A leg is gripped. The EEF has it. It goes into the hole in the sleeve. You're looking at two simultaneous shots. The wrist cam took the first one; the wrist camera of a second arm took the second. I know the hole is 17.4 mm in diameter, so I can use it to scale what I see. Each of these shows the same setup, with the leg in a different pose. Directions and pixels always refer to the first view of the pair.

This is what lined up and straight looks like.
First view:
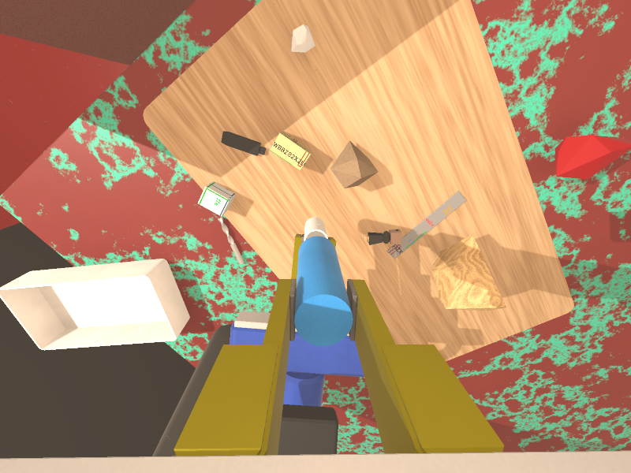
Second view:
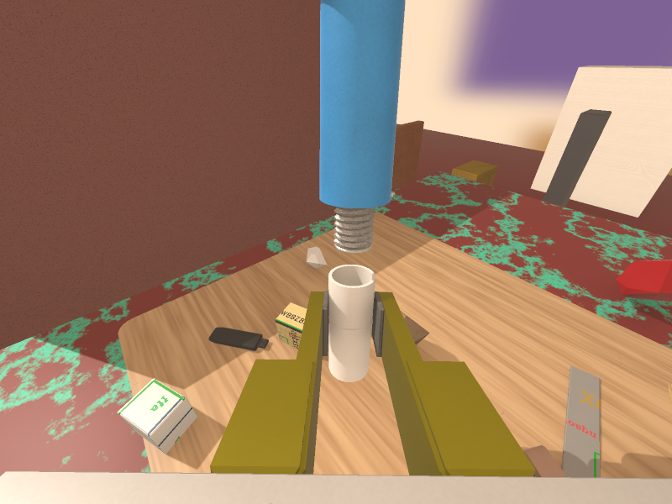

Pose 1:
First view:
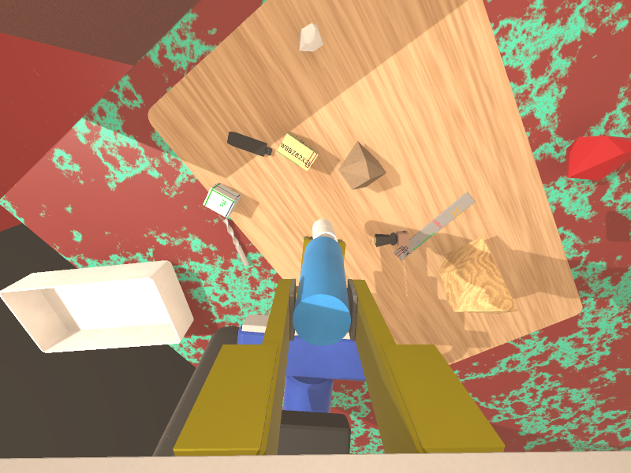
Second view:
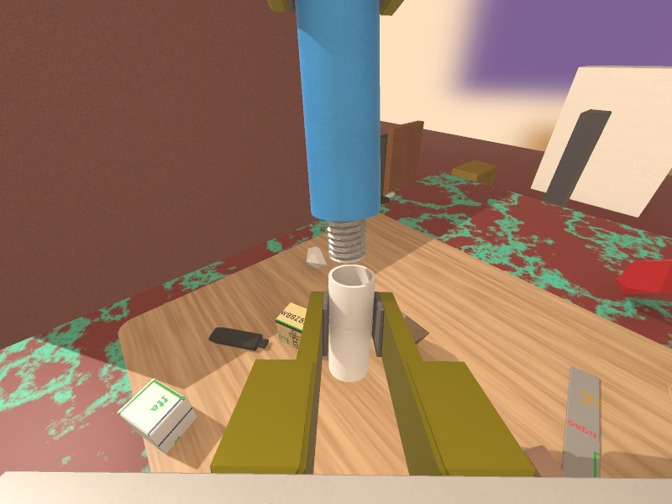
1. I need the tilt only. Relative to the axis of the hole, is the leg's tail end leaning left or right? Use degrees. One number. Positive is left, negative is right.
3.5

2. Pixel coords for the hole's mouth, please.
(325, 243)

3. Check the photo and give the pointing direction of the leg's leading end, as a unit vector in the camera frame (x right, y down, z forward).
[0.04, -0.26, 0.97]
